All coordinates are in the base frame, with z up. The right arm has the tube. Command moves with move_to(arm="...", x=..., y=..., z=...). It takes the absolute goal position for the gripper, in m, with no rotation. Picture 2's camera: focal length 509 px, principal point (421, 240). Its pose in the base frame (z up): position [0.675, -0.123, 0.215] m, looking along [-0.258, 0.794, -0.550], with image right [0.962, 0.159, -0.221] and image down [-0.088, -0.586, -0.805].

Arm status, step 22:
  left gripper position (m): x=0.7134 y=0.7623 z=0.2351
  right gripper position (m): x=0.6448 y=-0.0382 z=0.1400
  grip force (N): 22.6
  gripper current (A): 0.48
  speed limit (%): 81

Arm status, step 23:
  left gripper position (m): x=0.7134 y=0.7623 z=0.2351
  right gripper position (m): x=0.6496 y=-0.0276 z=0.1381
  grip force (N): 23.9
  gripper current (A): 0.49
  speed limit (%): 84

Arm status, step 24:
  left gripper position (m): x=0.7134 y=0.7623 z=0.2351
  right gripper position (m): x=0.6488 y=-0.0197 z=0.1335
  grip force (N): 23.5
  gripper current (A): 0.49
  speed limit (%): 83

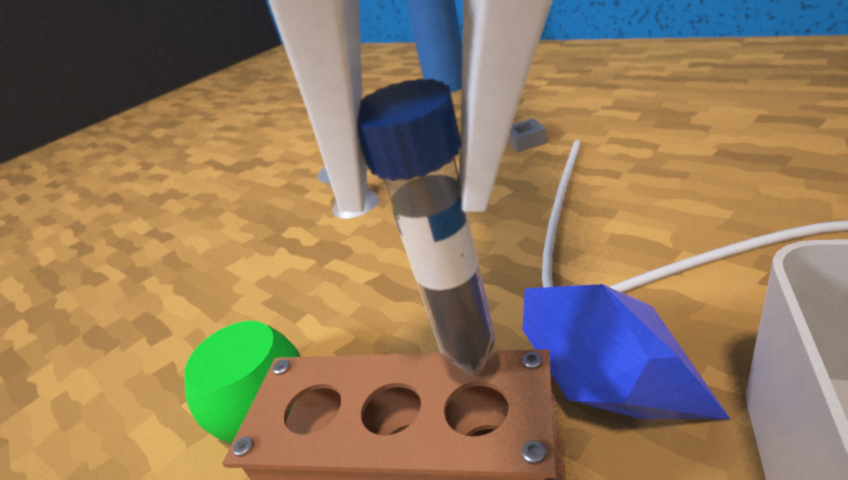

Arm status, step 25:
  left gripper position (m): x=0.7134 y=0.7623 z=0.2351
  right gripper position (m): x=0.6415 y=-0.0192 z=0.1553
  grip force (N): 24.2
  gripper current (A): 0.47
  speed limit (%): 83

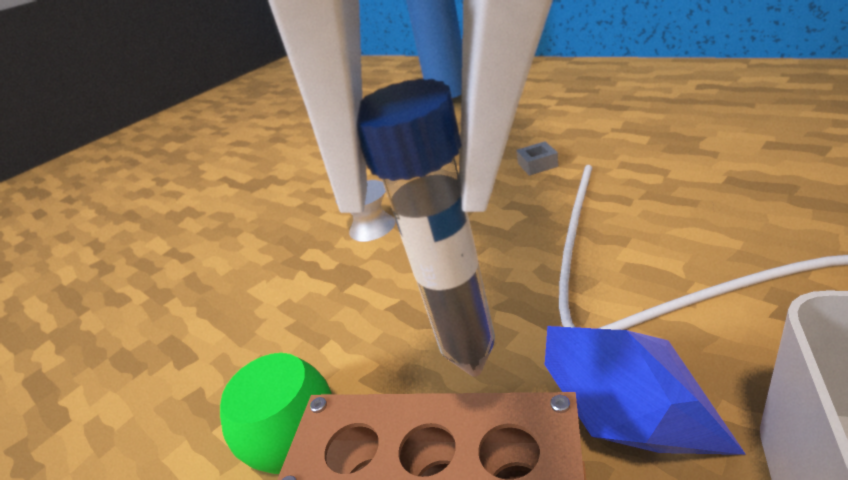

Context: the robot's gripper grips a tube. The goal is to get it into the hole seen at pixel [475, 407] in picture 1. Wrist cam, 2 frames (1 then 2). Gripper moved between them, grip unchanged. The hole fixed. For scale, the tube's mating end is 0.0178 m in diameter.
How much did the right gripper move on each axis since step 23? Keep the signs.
x=-0.0081 y=0.0084 z=0.0172
